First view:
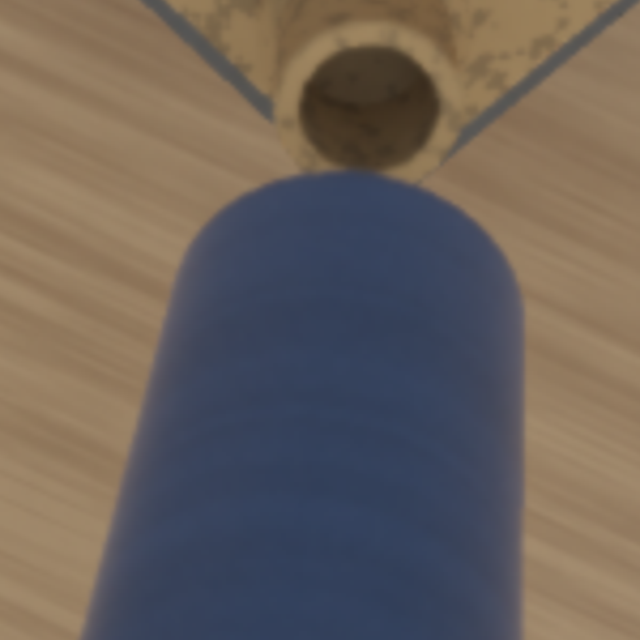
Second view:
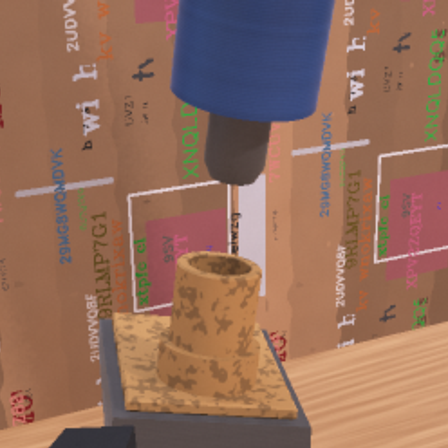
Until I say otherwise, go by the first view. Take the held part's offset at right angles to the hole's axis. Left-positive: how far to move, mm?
-1 mm

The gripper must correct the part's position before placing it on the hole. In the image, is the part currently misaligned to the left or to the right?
To the left

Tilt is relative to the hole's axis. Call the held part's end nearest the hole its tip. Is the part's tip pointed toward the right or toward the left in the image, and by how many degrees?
Toward the right, 6°

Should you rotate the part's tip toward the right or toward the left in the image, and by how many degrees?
Toward the left, 6°

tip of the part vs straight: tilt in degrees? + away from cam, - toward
-4°

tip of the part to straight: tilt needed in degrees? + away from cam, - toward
+4°

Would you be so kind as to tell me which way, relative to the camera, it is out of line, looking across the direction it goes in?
Away from the camera

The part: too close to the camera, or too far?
Too far
